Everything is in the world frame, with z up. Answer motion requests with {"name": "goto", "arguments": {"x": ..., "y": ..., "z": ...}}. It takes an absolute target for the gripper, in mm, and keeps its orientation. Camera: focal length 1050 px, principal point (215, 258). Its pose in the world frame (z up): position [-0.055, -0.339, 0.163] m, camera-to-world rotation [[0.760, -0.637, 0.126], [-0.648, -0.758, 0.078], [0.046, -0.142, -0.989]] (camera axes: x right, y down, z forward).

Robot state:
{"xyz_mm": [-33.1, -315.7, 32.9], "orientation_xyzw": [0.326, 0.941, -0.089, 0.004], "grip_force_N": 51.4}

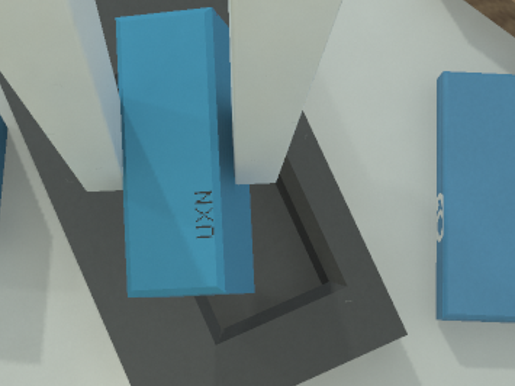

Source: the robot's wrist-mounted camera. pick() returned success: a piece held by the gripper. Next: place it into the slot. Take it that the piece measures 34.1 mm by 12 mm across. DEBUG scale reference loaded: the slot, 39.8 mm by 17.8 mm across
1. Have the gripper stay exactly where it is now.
{"name": "goto", "arguments": {"x": -33.1, "y": -315.7, "z": 32.9}}
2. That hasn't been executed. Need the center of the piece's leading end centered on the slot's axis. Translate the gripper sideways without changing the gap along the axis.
{"name": "goto", "arguments": {"x": -30.4, "y": -316.7, "z": 32.9}}
